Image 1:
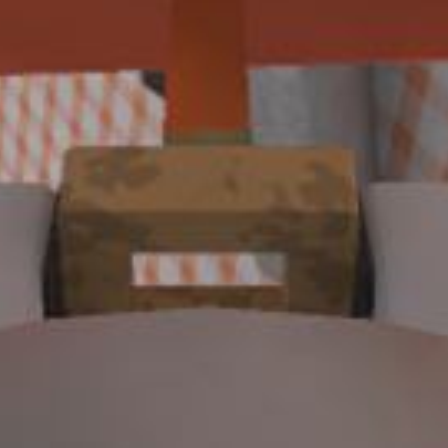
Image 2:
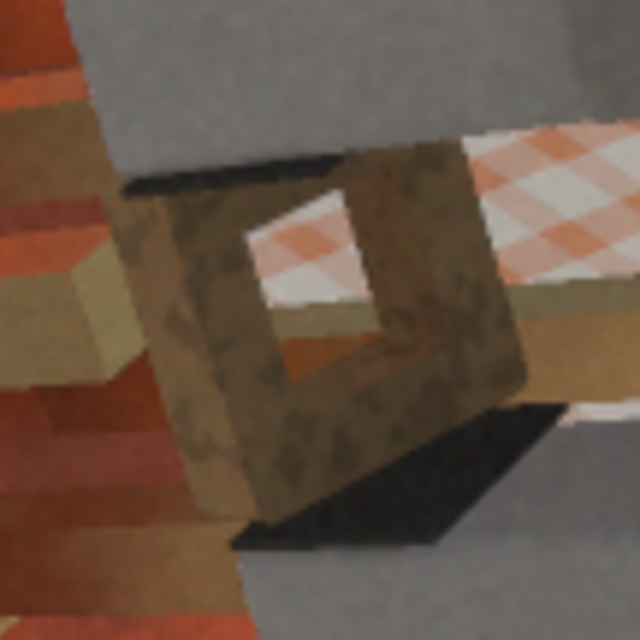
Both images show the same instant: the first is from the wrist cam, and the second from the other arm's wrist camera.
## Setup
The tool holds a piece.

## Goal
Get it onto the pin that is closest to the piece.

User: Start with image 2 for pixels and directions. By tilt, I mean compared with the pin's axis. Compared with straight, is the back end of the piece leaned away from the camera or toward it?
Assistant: Toward the camera
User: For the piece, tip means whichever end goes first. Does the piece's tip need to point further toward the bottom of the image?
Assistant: Yes
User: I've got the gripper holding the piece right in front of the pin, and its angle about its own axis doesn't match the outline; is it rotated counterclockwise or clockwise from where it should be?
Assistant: It's rotated 2° clockwise from where it should be.
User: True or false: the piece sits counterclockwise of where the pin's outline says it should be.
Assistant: False.
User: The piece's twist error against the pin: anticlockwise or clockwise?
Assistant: The twist error is clockwise.
